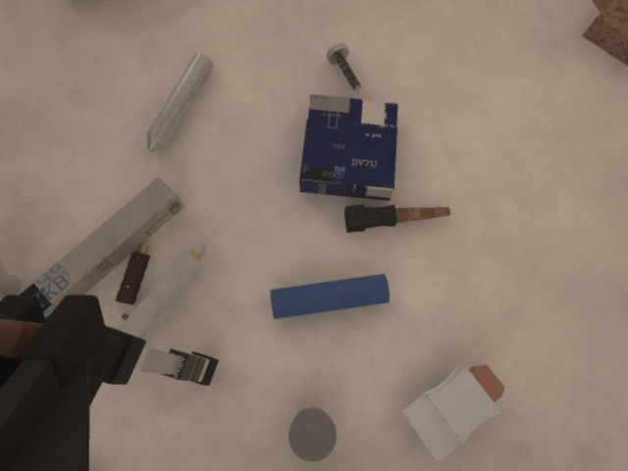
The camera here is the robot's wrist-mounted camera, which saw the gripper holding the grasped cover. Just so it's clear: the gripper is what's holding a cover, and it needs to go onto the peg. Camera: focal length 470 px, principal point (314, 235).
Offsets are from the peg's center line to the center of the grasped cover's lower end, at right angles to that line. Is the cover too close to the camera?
Yes.
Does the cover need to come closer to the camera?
No.
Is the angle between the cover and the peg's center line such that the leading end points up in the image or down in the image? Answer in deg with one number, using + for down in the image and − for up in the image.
0
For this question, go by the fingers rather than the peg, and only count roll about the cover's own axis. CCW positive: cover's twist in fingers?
-19°
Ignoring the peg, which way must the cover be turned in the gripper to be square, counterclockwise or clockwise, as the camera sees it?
It must be turned counterclockwise in the gripper.
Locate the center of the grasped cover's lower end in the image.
(120, 356)
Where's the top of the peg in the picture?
(136, 357)
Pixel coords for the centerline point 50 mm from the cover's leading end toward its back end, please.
(12, 338)
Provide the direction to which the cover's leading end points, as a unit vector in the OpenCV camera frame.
[0.00, 0.31, 0.95]
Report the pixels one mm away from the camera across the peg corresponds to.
3.0
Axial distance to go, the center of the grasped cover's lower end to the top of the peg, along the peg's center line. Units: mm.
20.4 mm
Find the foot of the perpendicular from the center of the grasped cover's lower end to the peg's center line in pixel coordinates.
(111, 353)
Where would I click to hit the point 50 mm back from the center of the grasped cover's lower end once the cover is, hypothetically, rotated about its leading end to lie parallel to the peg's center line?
(14, 339)
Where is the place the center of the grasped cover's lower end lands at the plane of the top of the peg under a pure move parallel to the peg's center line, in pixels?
(144, 360)
